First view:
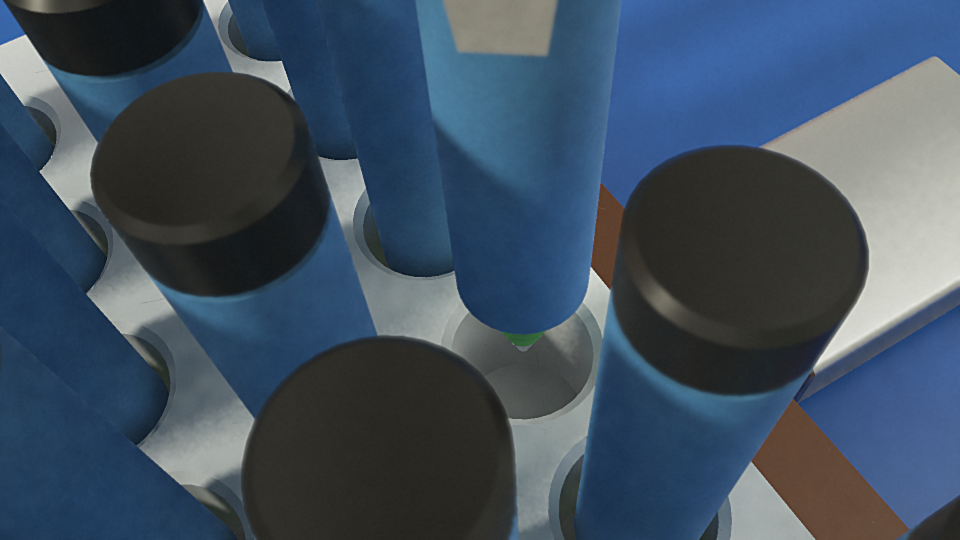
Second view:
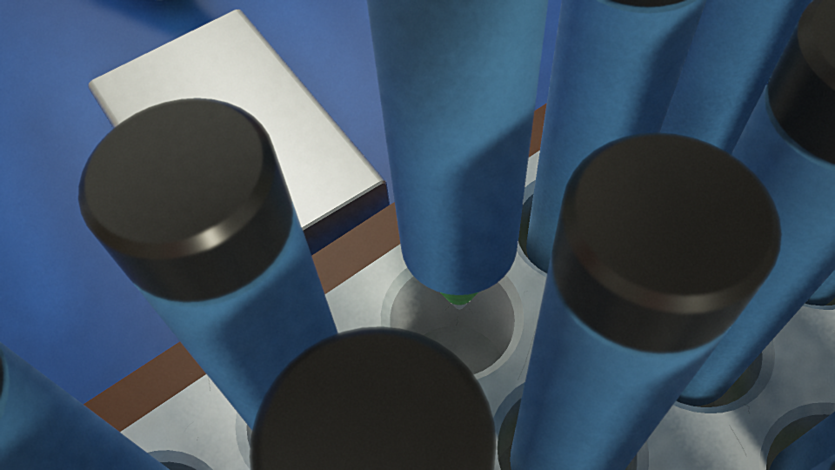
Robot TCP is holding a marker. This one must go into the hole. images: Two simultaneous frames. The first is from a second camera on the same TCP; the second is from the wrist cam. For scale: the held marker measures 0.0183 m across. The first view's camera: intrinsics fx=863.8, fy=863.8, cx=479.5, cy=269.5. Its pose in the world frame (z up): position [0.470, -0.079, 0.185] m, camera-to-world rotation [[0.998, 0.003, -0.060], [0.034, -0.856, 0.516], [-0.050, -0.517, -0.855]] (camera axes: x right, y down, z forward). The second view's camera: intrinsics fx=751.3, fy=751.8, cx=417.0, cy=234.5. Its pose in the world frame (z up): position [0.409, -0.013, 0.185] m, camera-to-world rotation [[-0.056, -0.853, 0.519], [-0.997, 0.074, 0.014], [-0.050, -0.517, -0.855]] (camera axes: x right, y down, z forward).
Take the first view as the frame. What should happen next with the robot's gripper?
It's lined up and straight, so guide it straight in.
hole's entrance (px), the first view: [521, 347]
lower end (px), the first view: [523, 346]
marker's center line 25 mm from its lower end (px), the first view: [522, 264]
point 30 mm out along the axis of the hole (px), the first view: [519, 249]
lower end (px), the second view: [459, 304]
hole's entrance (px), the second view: [451, 314]
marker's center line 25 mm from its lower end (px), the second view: [458, 233]
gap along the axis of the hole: 3.5 mm
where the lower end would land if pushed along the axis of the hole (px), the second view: [459, 313]
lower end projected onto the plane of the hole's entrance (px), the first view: [523, 355]
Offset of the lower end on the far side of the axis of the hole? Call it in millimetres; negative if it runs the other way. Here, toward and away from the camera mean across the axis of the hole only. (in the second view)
0.4
